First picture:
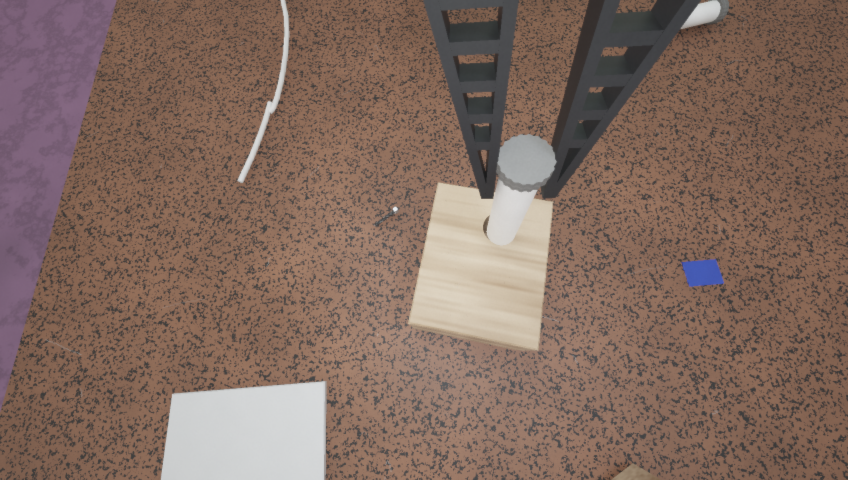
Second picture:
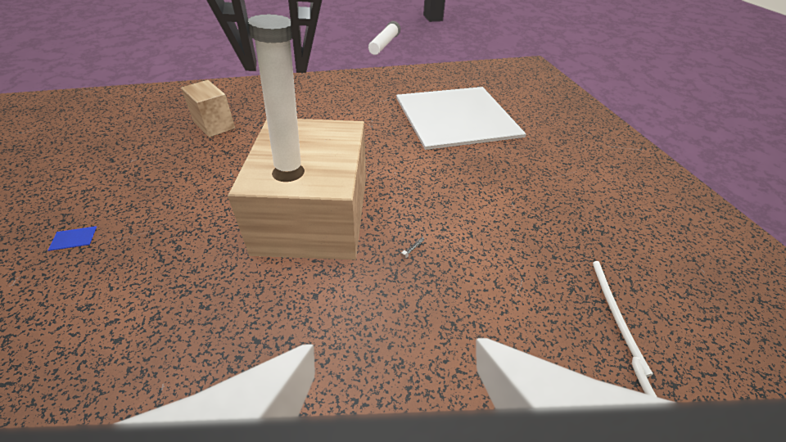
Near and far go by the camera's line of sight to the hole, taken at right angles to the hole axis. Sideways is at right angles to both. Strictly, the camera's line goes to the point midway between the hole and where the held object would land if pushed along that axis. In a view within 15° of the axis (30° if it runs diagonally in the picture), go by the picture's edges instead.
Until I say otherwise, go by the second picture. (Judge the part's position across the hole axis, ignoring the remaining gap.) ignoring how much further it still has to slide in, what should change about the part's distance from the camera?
make it closer
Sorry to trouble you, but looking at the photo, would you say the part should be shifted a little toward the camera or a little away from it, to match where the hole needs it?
toward
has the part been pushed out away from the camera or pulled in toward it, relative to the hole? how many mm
pushed out away from the camera, 4 mm
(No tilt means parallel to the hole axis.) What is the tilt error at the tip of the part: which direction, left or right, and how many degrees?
Left, 3.7°
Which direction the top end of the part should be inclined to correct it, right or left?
It should be inclined to the left.
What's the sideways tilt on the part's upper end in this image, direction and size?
Right, 3.7°
